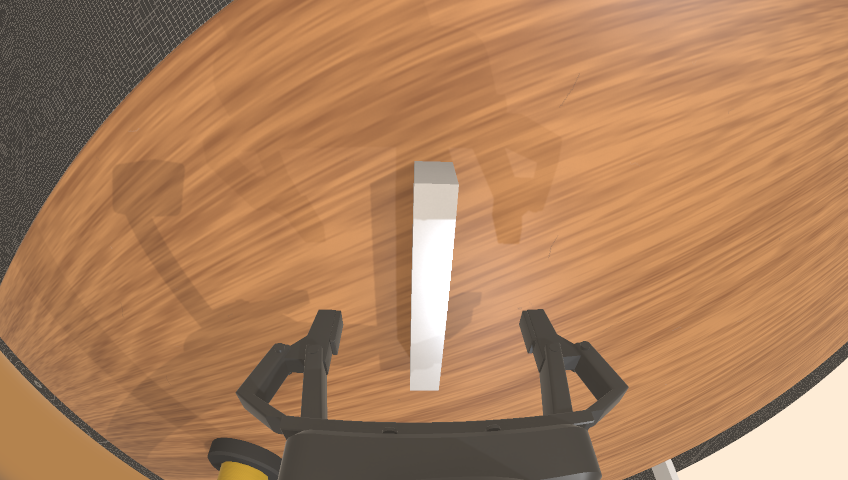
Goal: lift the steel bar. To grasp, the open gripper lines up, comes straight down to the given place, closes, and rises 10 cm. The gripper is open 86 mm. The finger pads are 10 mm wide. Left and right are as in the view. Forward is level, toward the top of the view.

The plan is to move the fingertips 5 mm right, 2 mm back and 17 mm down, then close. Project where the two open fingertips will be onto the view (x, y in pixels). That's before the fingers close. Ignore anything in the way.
(357, 296) and (522, 296)

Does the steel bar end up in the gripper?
Yes.

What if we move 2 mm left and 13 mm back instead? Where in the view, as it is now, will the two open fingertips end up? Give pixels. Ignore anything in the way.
(341, 335) and (512, 335)

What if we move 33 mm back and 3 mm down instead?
(352, 357) and (508, 356)
